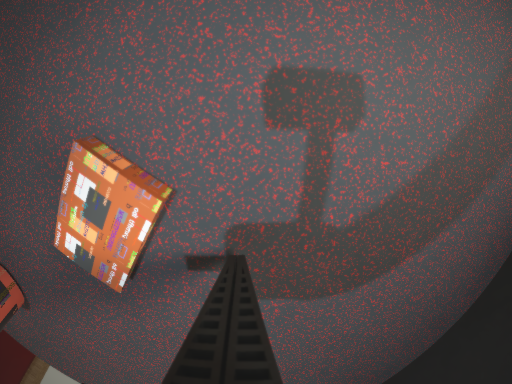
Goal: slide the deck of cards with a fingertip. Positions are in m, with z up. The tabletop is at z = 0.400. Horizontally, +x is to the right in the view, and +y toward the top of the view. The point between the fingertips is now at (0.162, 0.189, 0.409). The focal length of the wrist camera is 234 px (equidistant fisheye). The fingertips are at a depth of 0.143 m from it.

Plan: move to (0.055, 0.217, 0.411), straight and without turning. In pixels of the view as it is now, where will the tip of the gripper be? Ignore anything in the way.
(83, 215)

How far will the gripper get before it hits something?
About 0.052 m
